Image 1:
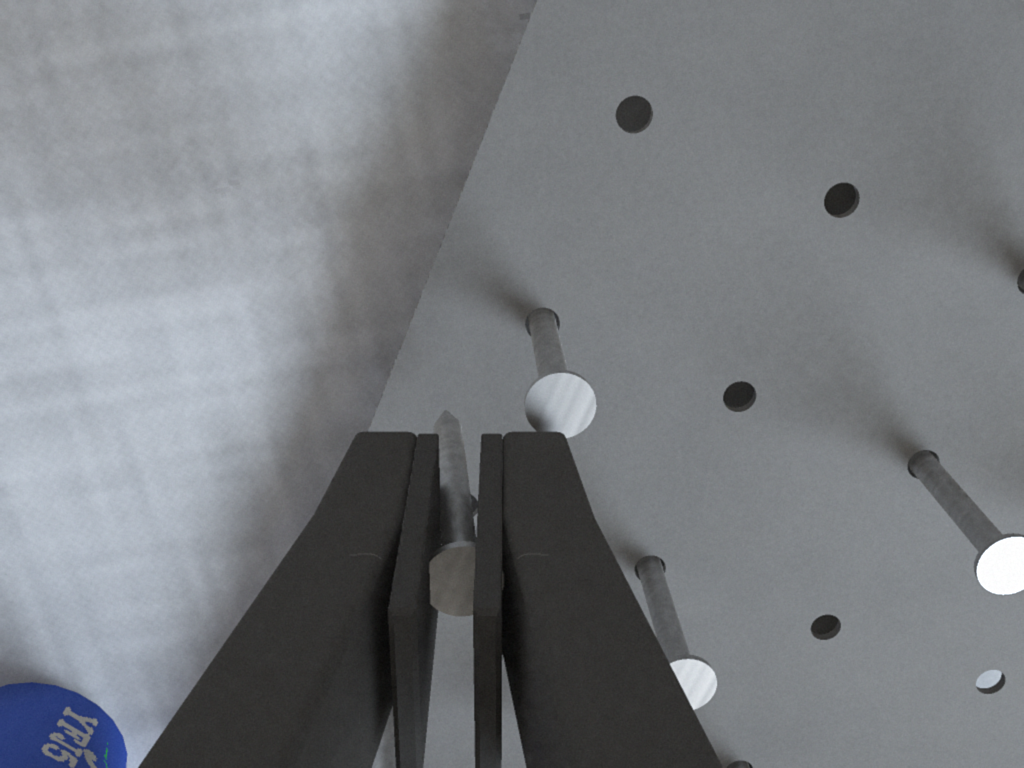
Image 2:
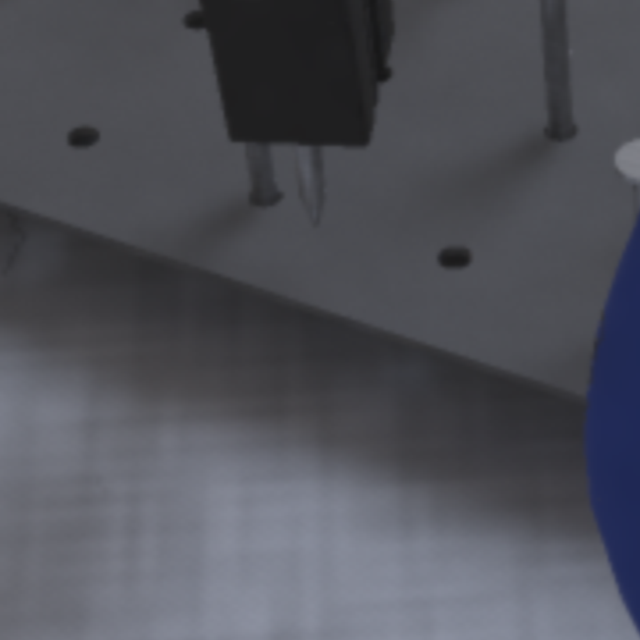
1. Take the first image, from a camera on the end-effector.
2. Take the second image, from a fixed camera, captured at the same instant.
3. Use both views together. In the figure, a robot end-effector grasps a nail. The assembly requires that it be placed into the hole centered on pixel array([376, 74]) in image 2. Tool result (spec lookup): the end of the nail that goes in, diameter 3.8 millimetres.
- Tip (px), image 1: x=445, y=411
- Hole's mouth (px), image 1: x=739, y=396
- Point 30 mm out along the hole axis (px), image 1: x=799, y=496
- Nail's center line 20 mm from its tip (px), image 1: x=452, y=479
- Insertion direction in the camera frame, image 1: [-0.04, -0.39, 0.92]
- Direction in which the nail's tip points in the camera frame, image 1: [-0.09, -0.38, 0.92]
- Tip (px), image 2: x=316, y=226
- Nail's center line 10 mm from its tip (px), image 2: x=309, y=167
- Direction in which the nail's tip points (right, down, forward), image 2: [0.02, 0.73, 0.68]
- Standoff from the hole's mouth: 6.4 mm
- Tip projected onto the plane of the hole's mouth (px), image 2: x=321, y=262
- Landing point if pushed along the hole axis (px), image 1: x=446, y=393
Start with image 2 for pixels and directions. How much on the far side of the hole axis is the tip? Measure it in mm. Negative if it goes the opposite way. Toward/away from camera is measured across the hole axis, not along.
-40.6
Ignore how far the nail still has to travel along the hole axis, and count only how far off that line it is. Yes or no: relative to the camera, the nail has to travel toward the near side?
No
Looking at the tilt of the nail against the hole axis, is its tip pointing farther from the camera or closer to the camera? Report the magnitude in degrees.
3 degrees closer
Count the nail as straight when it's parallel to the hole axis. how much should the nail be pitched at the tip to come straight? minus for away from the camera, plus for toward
-3°
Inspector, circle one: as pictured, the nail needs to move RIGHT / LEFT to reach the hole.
Right
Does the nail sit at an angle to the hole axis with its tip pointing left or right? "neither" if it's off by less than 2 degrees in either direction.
neither
